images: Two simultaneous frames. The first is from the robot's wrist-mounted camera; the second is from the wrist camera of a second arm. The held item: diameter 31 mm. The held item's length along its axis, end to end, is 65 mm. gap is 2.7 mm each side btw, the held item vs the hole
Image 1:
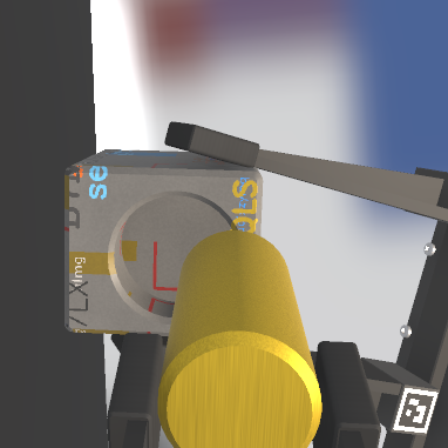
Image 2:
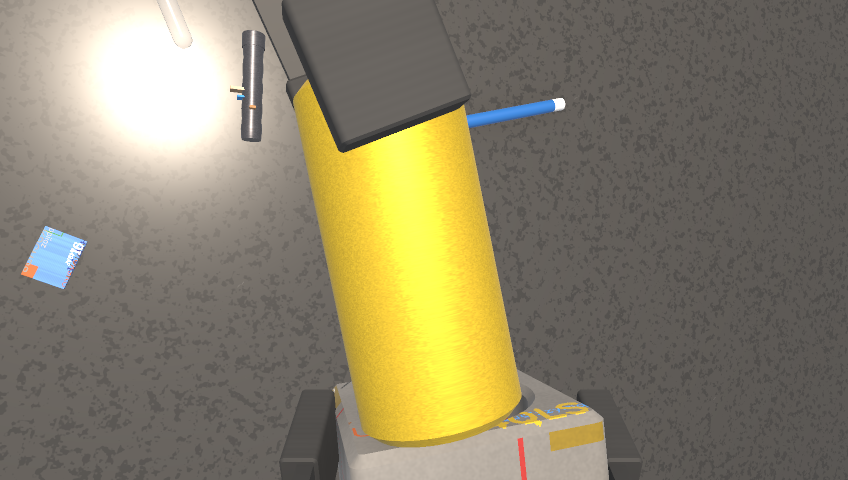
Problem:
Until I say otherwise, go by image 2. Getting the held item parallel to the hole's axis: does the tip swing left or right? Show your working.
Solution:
Tip at (443, 416)
50 mm back along its center line: (390, 159)
If it were straight, that would be at (416, 156)
The difference has a component of 26.1 px left
At about 5.3 px/mm, that's 26.1 / 5.3 = 4.9 mm
Its rear end leans asin(4.9 / 50) = 6° that way, so its tip points right
Answer: left

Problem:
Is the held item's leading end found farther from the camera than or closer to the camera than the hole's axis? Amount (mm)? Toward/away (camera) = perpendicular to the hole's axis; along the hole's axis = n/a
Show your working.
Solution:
Image 2: tip at (443, 416), hole at (445, 400)
Image 1: tip at (234, 280), hole at (175, 259)
Let g be the gap along the axis, d the offset away from image 2's camera, and s the offset to the right in image 2
s ≈ -0.8 mm
In image 2 it looks -2.9 mm out along the axis: 0.96 g + 0.29 d = -2.9
In image 1 it looks 17.6 mm across the axis (right is positive): -1.0 d + 0.04 s = 17.6
Solving: g = 2.3 mm, d = -17.6 mm
Answer: 17.6 mm closer

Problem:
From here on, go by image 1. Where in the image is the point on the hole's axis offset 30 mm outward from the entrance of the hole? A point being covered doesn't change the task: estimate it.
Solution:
(168, 290)

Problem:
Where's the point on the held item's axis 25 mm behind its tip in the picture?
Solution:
(235, 318)

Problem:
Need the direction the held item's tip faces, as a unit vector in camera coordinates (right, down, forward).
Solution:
[0.06, -0.23, 0.97]

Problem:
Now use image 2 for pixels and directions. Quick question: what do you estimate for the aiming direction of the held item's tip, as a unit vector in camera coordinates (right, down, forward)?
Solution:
[0.20, 0.98, 0.04]

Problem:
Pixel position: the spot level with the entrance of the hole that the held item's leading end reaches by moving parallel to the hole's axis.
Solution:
(444, 428)

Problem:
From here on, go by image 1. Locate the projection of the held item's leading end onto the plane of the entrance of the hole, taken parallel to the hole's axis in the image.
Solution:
(234, 278)
